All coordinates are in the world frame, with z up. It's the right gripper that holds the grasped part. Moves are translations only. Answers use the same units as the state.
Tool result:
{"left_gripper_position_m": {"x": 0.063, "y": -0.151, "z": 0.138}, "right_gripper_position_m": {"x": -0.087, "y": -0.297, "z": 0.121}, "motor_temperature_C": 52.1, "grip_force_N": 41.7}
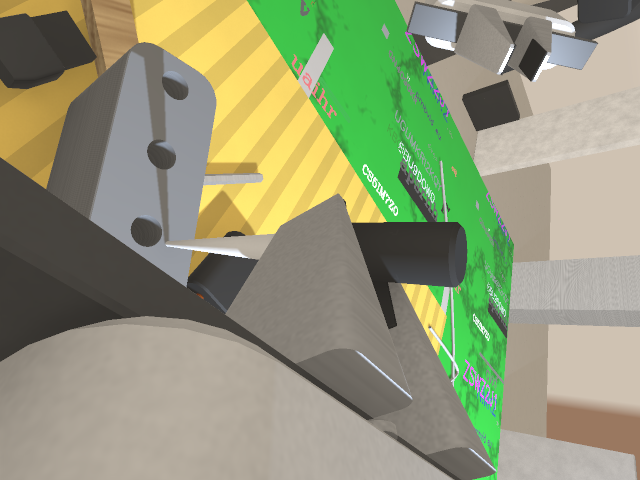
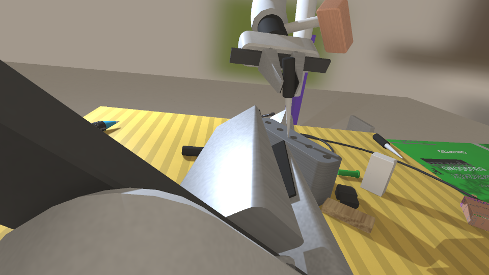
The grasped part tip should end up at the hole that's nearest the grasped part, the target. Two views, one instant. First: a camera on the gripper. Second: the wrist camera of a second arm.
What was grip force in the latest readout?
41.7 N
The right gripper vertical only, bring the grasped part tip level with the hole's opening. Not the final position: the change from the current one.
{"x": 0.000, "y": 0.000, "z": 0.000}
